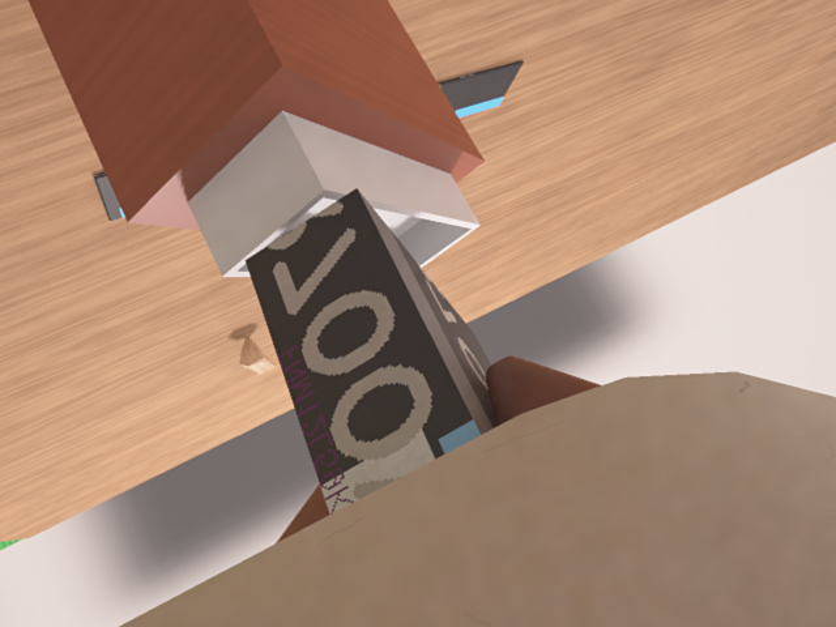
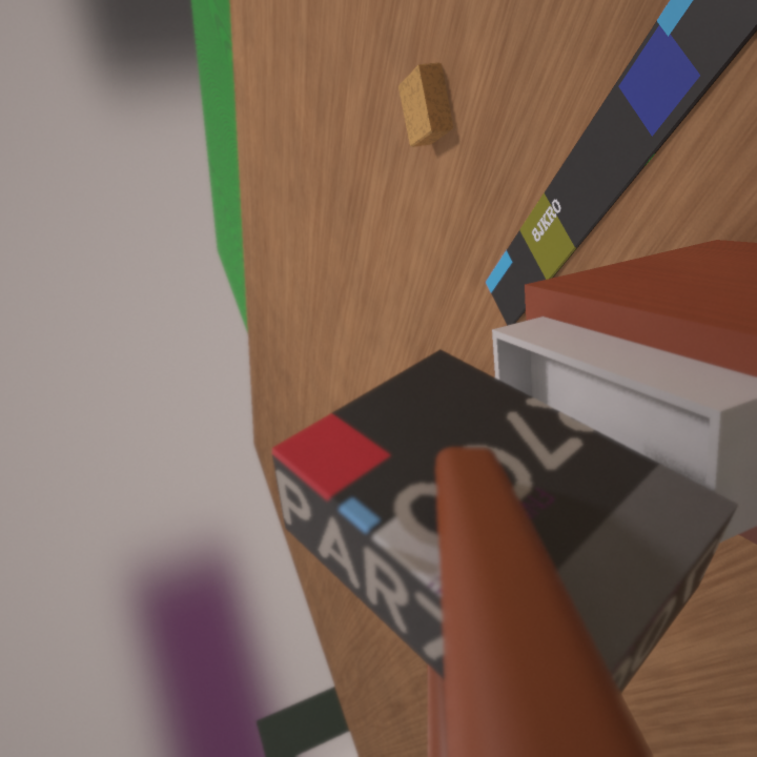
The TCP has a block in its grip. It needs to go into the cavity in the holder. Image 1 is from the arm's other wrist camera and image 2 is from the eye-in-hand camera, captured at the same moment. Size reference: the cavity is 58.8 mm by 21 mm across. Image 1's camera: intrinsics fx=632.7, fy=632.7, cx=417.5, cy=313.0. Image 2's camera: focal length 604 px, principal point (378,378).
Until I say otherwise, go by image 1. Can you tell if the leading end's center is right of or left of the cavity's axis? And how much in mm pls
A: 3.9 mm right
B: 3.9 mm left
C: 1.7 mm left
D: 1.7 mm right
B
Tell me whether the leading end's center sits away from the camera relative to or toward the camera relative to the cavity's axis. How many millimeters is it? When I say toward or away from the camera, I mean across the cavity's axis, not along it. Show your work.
Image 1: leading end at (381,301), cavity at (374,246)
Image 2: leading end at (558,454), cavity at (580,417)
Let g be the gap along the axis, d the offset away from image 1's camera, and s the offset to the right in image 1
s ≈ -3.9 mm
In image 1 it looks 9.5 mm out along the axis: 0.94 g + 0.33 d + 0.01 s = 9.5
In image 2 it looks 5.0 mm across the axis (down is positive): -0.85 d + 0.53 s = 5.0
Solving: g = 13.1 mm, d = -8.3 mm
Final answer: toward, 8.3 mm
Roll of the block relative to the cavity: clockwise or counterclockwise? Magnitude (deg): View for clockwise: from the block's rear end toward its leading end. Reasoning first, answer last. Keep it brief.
Across its leading end, its midline runs from (339,327) to (424,275)
Matched to the cavity, that would run from (347,331) to (416,269)
So it's rolled about 17° clockwise
Final answer: clockwise, 17°
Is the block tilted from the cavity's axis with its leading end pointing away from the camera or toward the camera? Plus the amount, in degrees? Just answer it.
away, 19°
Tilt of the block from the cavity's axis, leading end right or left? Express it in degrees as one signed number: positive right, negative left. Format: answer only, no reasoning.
+2
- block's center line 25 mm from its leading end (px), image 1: (435,417)
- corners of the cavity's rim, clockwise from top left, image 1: (236,271), (323,197), (472,228), (405,276)
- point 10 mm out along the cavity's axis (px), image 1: (397,288)
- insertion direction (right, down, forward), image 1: [-0.47, -0.86, 0.21]
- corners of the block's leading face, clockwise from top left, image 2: (444,351), (734,502), (697,580), (440,421)
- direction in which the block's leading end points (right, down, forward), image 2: [0.73, -0.42, 0.54]
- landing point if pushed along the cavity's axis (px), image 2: (613,434)
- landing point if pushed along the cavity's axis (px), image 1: (349,242)
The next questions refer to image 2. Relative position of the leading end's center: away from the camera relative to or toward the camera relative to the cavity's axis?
toward
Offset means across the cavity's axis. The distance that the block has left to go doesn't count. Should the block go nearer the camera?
No
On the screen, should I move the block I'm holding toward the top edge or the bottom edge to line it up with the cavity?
top
